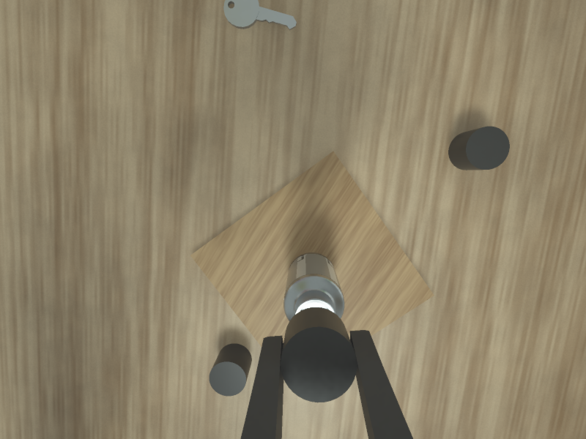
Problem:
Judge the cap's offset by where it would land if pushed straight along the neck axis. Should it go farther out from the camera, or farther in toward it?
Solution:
Farther out from the camera, 4.2 mm.

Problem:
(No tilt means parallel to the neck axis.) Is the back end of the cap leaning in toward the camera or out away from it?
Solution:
toward

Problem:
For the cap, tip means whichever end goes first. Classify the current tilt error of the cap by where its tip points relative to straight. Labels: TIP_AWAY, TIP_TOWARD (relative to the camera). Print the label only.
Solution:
TIP_AWAY

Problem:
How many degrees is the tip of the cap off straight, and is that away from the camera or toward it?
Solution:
7°, away from the camera
